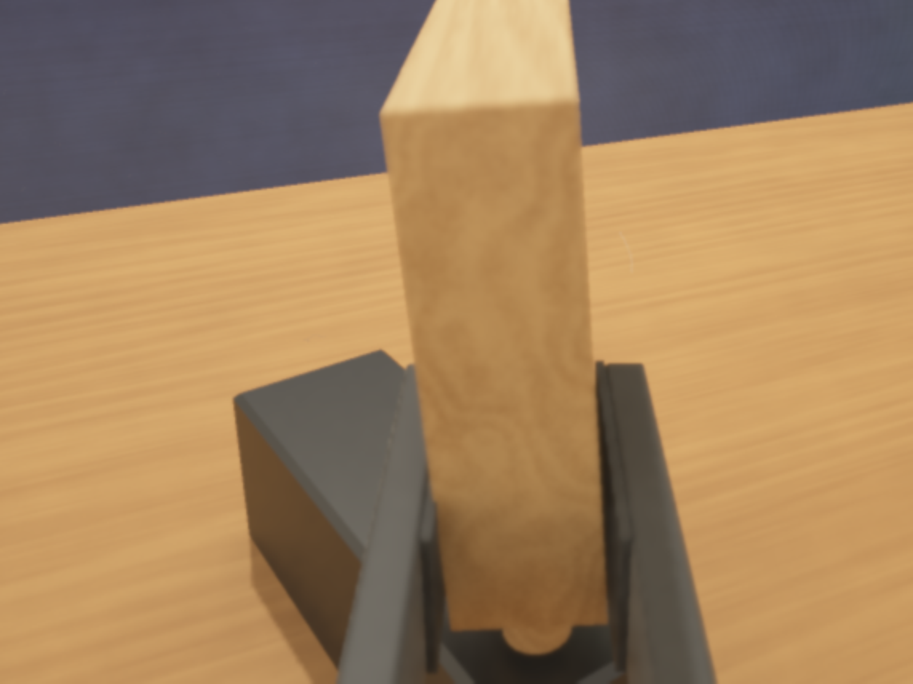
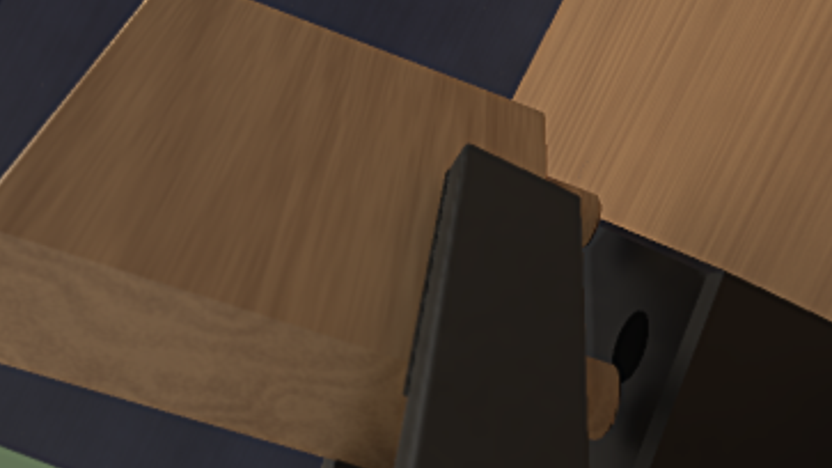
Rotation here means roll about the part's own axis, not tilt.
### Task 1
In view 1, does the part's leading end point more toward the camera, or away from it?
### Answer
away
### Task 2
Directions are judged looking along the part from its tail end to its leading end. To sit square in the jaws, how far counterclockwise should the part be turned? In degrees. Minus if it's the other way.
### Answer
1.2
